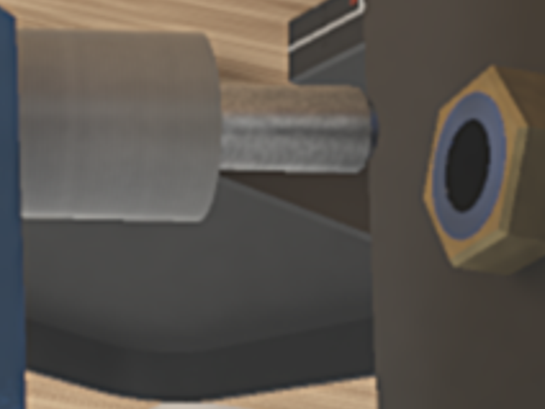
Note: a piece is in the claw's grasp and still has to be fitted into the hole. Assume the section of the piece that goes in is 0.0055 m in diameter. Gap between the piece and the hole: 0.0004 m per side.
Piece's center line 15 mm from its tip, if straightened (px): [137, 92]
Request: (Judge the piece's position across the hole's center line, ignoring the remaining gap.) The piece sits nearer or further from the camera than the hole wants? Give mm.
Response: Nearer, 0.6 mm.
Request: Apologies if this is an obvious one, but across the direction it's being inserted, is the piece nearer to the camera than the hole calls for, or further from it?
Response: nearer
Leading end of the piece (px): [367, 129]
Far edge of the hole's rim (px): [445, 161]
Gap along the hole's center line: 7.0 mm
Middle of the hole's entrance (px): [467, 165]
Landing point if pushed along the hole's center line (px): [474, 147]
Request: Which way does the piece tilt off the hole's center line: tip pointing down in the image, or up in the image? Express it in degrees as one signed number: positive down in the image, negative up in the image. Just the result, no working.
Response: -8
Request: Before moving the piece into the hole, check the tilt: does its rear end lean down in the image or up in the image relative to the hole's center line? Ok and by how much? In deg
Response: 8° down
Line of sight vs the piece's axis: 69°
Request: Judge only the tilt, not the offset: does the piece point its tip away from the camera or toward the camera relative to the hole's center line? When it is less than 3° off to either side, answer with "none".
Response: none
